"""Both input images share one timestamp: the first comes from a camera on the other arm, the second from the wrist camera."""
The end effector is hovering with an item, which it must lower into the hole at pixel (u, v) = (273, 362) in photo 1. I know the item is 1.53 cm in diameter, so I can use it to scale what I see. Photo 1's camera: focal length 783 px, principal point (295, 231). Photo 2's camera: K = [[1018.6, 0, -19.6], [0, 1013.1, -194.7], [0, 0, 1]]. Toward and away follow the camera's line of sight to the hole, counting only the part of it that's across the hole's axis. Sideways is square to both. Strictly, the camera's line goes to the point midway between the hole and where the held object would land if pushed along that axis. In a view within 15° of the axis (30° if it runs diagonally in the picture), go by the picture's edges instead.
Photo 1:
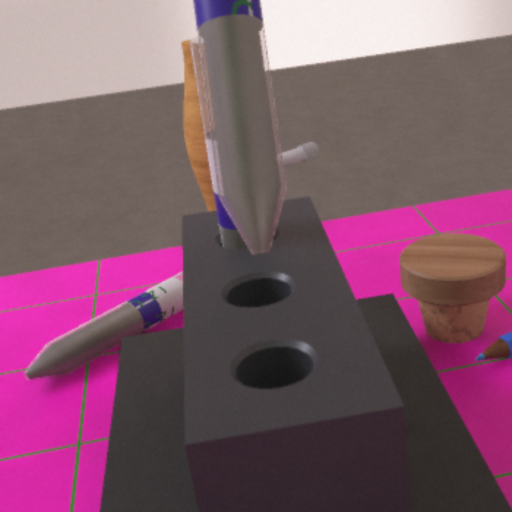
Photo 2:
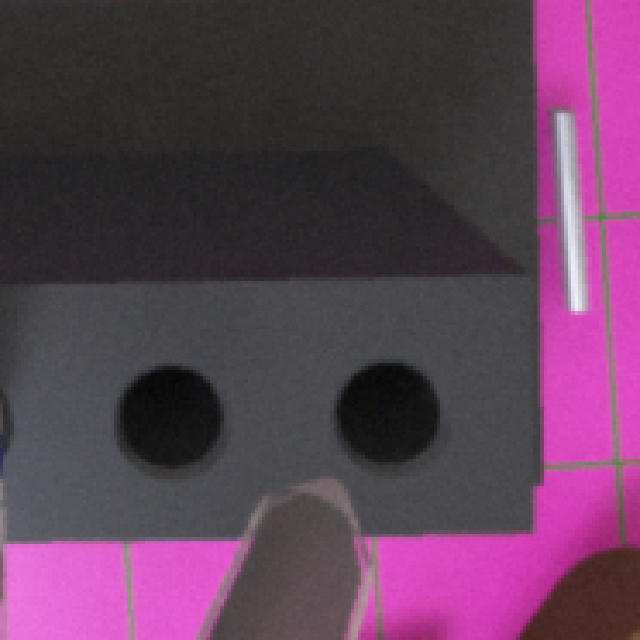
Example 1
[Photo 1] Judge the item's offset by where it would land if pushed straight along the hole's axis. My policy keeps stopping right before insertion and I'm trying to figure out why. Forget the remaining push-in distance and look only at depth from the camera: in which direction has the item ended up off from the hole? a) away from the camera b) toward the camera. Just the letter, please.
a

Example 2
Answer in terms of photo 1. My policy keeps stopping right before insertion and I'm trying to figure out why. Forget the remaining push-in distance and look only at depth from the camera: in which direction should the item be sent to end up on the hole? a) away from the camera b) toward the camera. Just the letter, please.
b

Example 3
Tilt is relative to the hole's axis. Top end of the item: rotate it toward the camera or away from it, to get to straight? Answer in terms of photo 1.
Toward

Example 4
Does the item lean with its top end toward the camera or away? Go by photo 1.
away
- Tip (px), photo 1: (260, 253)
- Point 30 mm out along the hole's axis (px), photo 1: (255, 234)
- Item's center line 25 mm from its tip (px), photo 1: (246, 144)
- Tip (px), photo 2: (332, 491)
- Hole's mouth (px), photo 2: (392, 417)
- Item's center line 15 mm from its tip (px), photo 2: (307, 557)
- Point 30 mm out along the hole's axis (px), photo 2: (484, 558)
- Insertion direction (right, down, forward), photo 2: [0.01, -0.01, 1.00]
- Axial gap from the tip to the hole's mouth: 18.4 mm
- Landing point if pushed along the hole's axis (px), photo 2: (293, 412)
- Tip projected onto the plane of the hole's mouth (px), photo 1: (270, 325)

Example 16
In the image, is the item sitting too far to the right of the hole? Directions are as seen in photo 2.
No

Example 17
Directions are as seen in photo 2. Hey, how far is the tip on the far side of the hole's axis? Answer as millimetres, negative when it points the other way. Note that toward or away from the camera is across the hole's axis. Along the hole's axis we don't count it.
-8.5

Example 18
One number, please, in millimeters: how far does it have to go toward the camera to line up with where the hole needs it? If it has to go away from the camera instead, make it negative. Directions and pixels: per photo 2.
-8.5 mm
